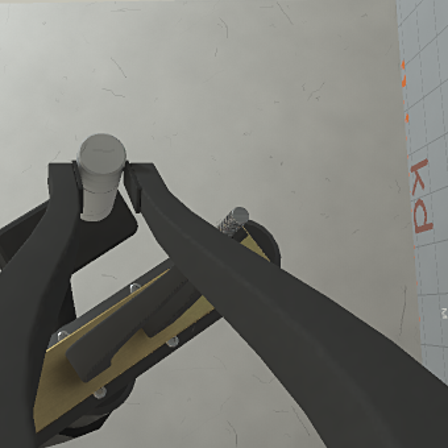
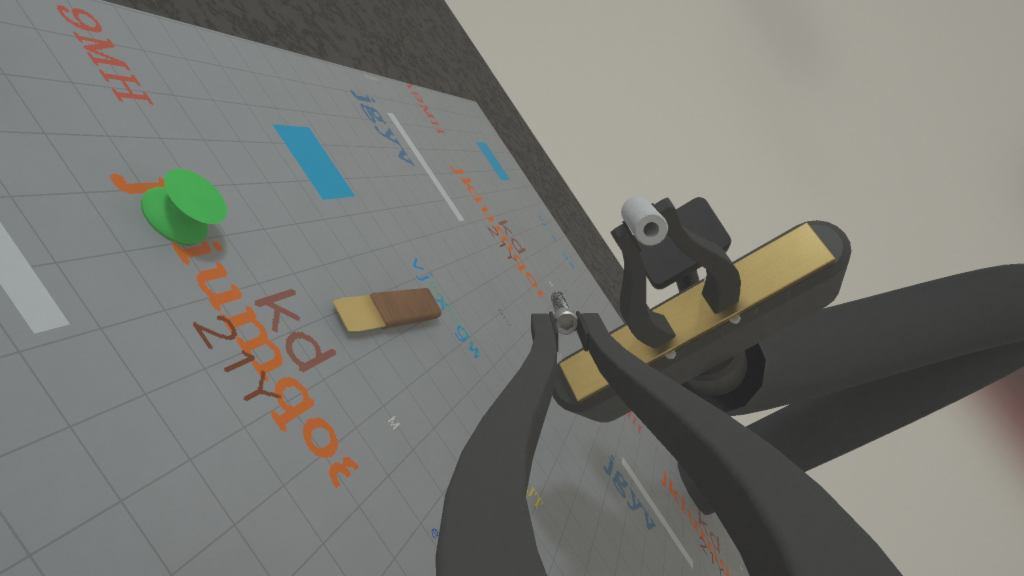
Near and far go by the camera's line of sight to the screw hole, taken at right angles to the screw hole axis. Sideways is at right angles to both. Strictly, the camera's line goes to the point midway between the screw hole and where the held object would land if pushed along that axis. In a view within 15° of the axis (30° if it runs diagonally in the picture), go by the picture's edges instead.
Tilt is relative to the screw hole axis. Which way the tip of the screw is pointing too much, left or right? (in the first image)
It points too much to the right.

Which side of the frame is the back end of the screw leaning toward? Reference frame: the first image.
Left

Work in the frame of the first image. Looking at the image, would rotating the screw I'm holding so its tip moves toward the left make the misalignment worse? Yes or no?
No

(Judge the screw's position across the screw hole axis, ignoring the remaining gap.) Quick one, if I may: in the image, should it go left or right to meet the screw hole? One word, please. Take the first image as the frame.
left

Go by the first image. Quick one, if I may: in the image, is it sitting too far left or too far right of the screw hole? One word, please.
right

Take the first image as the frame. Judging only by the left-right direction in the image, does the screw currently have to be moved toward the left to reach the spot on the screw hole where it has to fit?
Yes
